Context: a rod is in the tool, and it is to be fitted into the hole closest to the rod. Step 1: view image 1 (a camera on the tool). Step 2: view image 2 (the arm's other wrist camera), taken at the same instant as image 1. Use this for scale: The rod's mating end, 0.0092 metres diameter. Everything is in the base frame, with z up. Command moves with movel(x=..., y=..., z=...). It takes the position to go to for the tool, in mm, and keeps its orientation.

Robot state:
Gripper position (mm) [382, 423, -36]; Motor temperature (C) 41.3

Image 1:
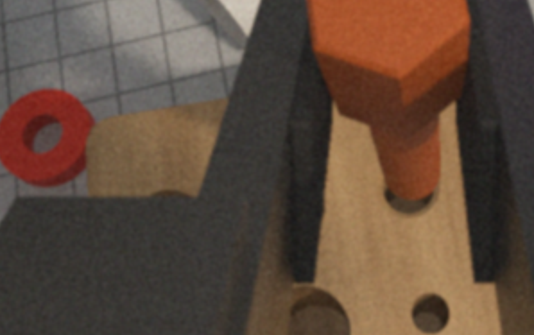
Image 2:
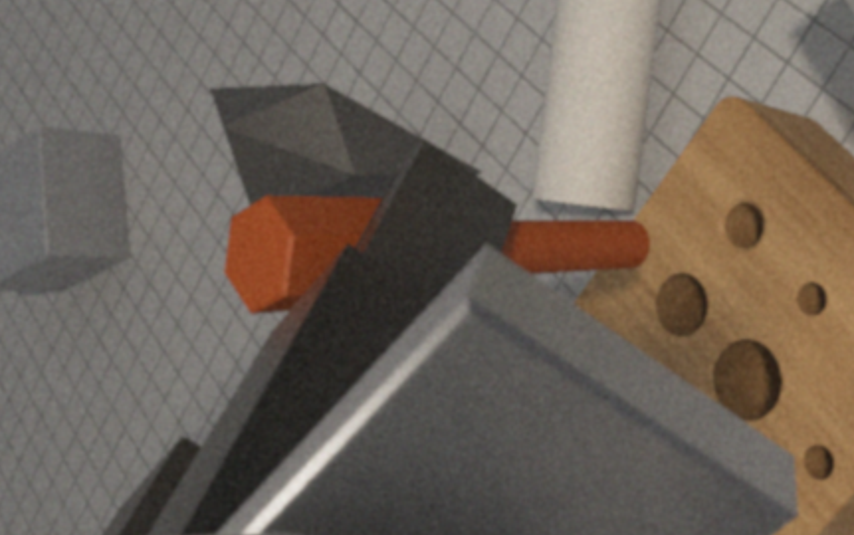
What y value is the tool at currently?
423
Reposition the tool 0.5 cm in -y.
movel(x=382, y=418, z=-36)
